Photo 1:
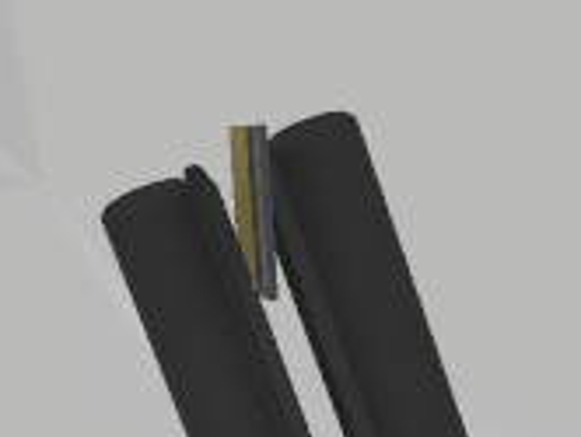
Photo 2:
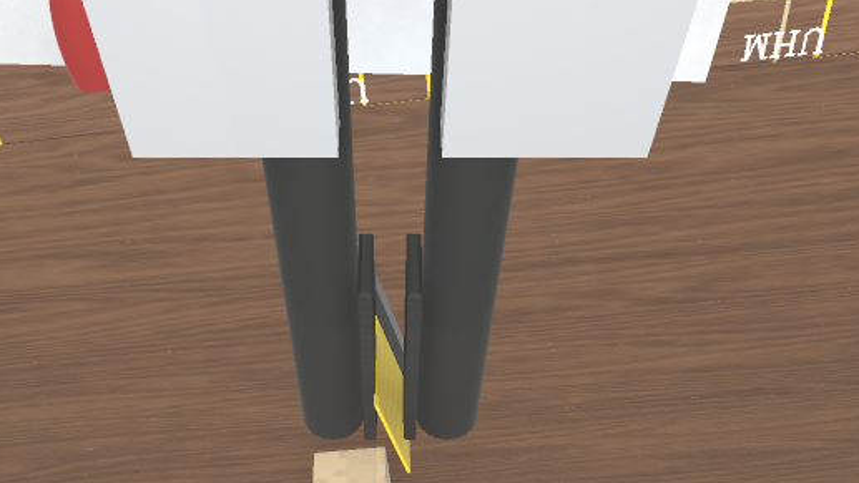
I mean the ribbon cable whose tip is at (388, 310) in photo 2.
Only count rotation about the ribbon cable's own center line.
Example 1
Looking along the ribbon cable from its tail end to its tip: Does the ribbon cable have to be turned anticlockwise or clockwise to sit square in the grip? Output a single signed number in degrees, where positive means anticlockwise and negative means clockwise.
-18
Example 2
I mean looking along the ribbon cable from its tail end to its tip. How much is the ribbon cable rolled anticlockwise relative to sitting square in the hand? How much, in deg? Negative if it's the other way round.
+18
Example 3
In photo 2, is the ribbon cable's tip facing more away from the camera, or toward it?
Away
